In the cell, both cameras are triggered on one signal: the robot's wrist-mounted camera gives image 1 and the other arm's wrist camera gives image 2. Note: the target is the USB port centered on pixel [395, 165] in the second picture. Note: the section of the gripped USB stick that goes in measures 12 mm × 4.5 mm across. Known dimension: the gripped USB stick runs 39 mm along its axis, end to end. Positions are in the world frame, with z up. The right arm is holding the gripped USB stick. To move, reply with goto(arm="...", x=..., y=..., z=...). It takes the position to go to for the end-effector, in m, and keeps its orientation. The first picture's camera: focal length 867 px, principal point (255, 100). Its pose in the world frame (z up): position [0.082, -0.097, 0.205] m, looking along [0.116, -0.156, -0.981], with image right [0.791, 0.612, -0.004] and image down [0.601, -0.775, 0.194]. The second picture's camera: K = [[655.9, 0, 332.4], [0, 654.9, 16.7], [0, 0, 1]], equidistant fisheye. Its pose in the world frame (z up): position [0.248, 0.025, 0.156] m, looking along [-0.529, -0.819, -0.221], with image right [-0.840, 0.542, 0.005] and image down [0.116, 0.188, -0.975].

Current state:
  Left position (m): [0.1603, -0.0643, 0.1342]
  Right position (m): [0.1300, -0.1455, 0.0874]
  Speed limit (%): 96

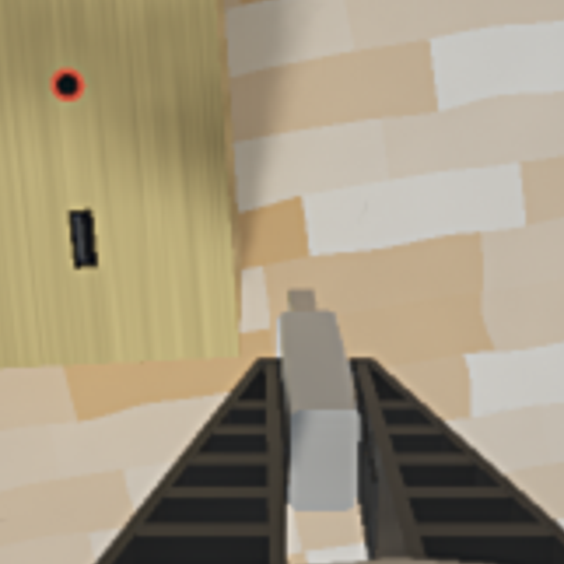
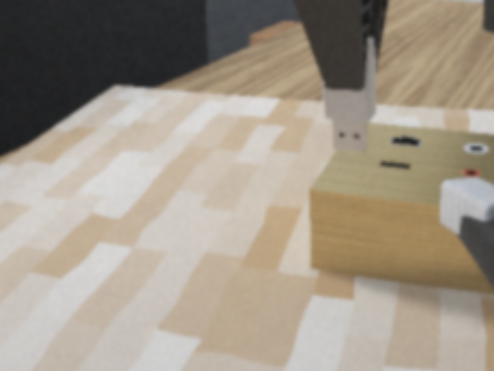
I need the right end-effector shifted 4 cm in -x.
goto(arm="right", x=0.0900, y=-0.1455, z=0.0874)
